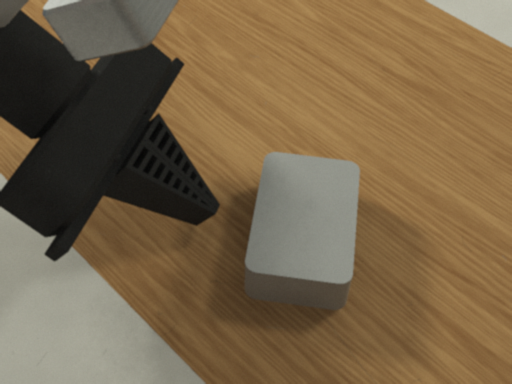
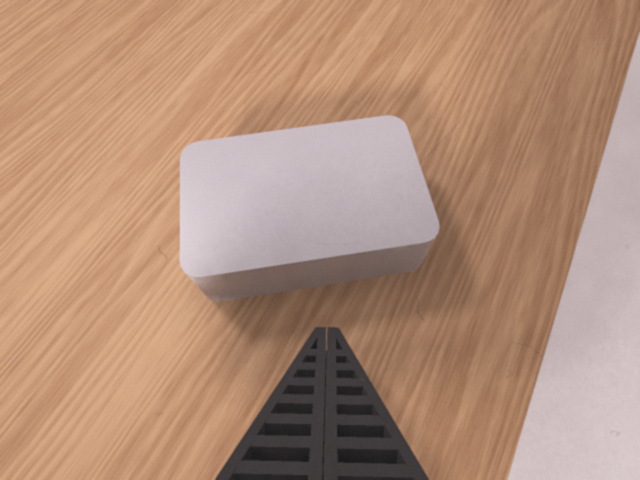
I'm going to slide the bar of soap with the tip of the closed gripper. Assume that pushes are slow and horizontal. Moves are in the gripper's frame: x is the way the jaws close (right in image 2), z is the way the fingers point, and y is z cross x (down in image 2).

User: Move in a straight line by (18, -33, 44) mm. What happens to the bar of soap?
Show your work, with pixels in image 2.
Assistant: The push goes from (327, 351) to (381, 191).
In image 2, it goes mostly up.
The center of mass is at (304, 206).
The push's line passes right of the center of mass.
Pushing up, right of the center of mass, turns it counterclockwise.
Answer: It slides, and turns counterclockwise by about 35° (seen from above).

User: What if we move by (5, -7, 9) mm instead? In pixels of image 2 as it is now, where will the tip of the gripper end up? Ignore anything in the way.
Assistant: (345, 313)
